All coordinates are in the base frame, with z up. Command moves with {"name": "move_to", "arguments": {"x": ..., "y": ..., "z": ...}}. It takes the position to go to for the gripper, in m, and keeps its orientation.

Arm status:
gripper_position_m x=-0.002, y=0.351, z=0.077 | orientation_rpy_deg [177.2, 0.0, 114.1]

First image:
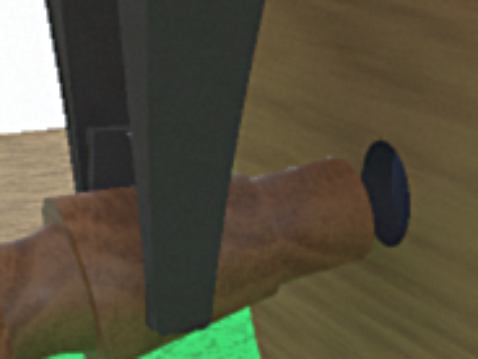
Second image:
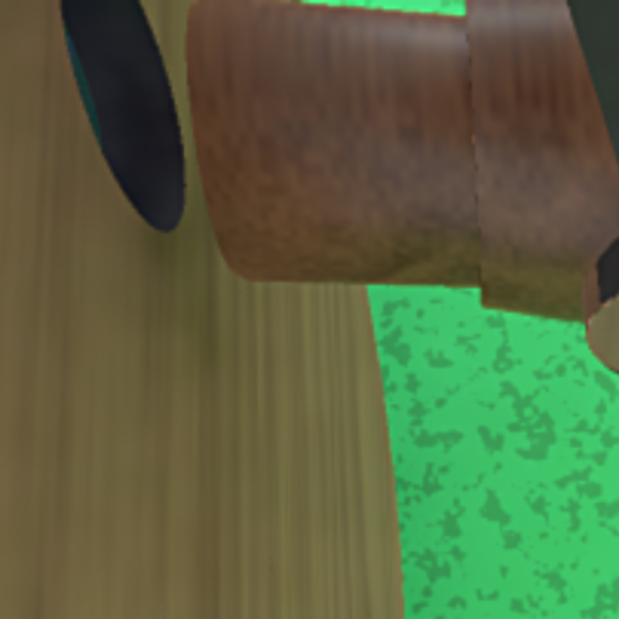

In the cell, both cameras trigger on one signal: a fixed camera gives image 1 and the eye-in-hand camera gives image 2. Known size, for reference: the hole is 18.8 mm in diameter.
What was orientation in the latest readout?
[177.2, 0.0, 114.1]
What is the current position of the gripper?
x=-0.002, y=0.351, z=0.077
